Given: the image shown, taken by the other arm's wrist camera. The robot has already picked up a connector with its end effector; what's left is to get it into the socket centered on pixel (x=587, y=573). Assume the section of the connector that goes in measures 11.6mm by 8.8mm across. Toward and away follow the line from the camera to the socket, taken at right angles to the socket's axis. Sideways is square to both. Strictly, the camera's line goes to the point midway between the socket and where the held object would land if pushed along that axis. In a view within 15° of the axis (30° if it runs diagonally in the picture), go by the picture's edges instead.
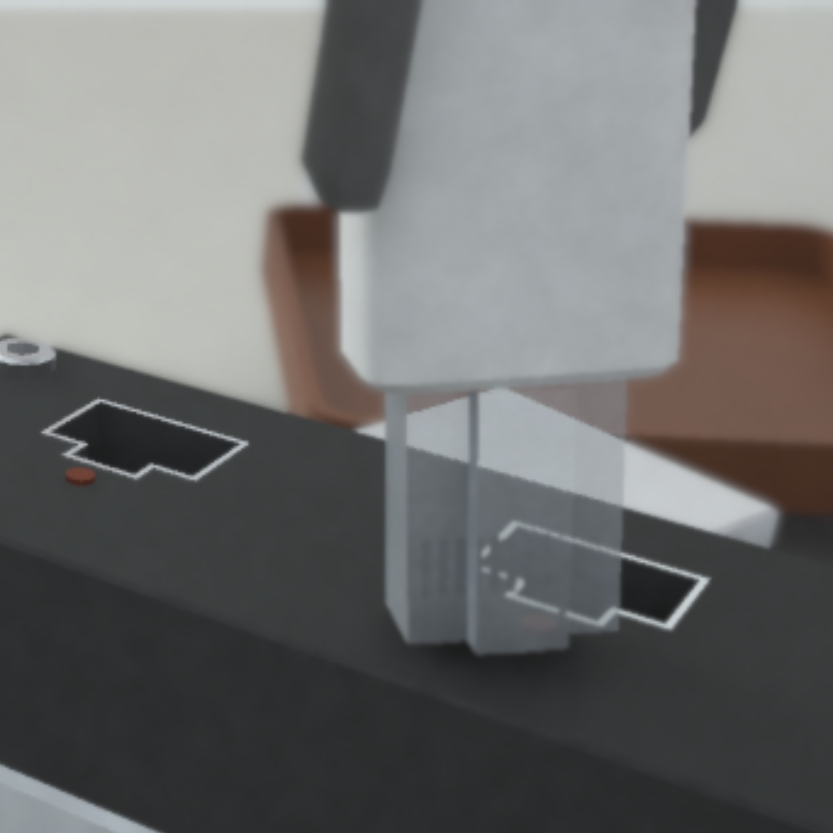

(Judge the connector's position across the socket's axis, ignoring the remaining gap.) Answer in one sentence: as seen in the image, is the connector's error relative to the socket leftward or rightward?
Its error is leftward.
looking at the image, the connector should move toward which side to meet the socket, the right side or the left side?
the right side
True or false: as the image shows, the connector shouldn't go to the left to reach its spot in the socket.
True
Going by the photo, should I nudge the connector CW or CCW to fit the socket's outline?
Nudge it 34.3° CW.
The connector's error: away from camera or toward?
Toward the camera.
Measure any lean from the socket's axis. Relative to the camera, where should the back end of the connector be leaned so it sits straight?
Toward the camera
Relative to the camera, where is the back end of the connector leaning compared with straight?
Away from the camera
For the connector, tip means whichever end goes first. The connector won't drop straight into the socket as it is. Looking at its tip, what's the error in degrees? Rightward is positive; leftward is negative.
+8.8°
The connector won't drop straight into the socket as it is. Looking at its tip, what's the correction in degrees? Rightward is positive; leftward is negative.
-8.8°
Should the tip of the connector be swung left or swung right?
It should be swung left.
